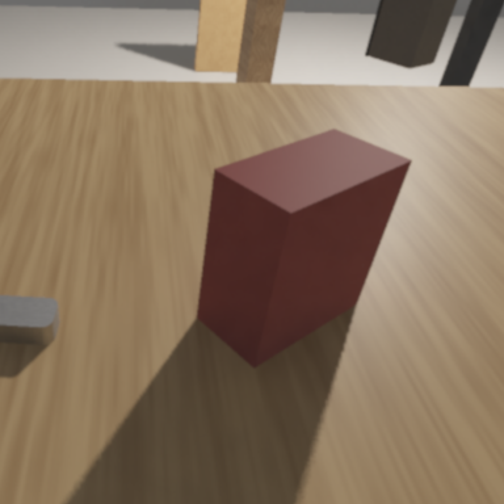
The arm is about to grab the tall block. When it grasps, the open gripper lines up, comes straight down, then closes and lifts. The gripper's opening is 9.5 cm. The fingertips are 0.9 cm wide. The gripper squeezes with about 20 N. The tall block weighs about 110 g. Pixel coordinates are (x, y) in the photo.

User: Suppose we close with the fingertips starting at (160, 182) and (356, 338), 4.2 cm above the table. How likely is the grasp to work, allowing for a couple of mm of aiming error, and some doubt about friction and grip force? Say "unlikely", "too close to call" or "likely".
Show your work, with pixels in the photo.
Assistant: Way in: clear.
The fingers overlap it by 2.2 cm from their tips.
Width at the pads: 3.0 cm
Once gripped, the pads press on it head-on.
Weight: about 110 g
Center of mass: (295, 245), 2.8 cm horizontally from the middle of where it's gripped
The pads can hold that.
Answer: likely
